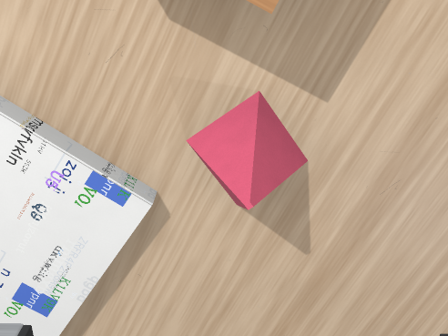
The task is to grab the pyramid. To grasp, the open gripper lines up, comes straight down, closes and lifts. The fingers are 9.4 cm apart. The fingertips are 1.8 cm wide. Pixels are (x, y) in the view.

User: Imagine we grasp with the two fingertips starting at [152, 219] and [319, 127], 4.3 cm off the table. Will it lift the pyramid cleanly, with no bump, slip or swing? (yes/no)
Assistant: yes
